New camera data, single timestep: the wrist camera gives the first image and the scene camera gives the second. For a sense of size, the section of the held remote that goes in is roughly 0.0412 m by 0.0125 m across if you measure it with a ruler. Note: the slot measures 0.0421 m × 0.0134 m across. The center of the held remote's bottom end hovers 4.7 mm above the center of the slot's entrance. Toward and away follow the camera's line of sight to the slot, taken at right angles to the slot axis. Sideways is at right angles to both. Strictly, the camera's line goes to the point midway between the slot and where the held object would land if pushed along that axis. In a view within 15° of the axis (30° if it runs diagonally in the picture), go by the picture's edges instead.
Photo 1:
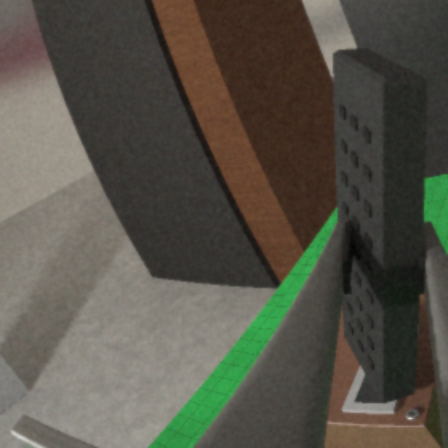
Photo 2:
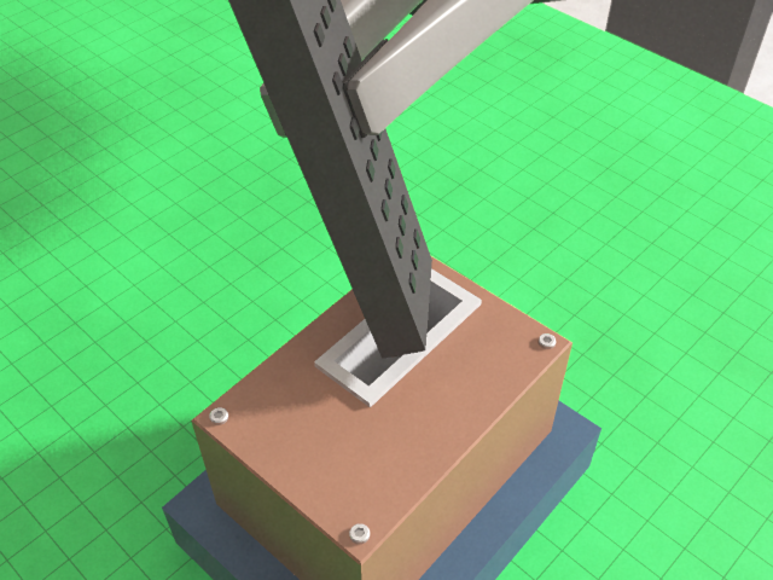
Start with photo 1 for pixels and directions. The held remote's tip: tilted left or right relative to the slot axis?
Left
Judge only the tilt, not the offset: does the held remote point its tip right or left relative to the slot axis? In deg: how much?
Left, 18 deg
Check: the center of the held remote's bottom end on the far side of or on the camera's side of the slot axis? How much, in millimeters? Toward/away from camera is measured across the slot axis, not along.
Camera's side, 3.8 mm
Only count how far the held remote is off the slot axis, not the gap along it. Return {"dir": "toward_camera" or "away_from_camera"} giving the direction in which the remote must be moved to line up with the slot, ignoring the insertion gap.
{"dir": "away_from_camera"}
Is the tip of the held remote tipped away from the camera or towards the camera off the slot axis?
Away
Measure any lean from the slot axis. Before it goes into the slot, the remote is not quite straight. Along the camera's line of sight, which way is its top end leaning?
Toward the camera
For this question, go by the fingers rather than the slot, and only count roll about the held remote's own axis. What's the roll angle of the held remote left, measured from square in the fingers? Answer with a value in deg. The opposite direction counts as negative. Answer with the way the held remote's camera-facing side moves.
-23
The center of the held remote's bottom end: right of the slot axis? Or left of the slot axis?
Left
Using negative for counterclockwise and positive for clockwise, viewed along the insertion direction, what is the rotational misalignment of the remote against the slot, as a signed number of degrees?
-38°
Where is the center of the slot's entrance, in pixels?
[383, 365]
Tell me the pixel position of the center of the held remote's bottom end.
[377, 366]
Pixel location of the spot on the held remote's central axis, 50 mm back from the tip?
[375, 281]
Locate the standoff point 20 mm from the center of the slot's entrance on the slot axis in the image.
[365, 336]
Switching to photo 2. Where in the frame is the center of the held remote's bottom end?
[409, 310]
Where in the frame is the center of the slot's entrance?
[400, 329]
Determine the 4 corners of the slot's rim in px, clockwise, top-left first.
[333, 360], [428, 279], [462, 300], [368, 386]
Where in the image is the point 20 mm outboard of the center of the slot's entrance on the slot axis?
[400, 283]
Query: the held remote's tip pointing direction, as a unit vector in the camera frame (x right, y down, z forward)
[0.30, 0.76, 0.57]
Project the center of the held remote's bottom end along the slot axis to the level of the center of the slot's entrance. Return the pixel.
[409, 320]
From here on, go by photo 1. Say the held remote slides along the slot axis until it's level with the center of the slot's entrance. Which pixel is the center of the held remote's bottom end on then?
[381, 373]
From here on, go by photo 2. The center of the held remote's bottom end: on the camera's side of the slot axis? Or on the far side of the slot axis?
Far side
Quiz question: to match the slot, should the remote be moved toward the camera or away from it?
Toward it
